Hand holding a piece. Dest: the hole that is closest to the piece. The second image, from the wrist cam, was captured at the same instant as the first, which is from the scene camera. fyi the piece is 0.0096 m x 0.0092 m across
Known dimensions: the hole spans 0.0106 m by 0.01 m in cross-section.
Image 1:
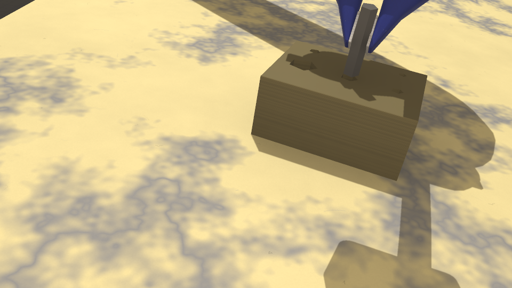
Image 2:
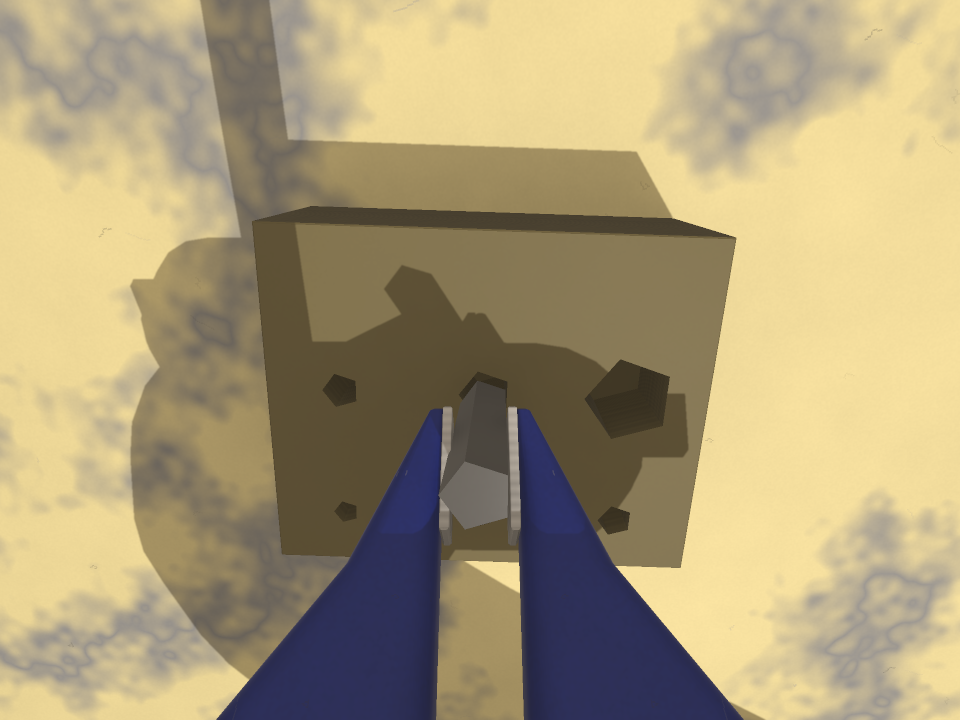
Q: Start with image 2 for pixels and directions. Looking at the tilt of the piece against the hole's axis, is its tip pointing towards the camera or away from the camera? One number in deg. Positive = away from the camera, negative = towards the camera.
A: 6.6

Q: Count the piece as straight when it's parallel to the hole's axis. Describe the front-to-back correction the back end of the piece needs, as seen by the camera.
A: Leaning away from the camera

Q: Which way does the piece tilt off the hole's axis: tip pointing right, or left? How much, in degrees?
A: 1.3 degrees right
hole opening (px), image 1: [349, 77]
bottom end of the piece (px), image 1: [350, 73]
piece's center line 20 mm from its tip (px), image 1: [358, 43]
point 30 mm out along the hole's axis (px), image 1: [361, 31]
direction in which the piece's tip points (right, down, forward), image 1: [-0.13, 0.78, 0.62]
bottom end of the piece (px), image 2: [485, 403]
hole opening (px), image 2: [485, 395]
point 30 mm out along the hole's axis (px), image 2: [484, 466]
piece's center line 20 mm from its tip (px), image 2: [482, 436]
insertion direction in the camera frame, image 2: [0.01, -0.32, 0.95]
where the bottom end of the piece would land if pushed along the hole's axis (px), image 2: [485, 398]
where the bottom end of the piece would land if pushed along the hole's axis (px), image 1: [349, 77]
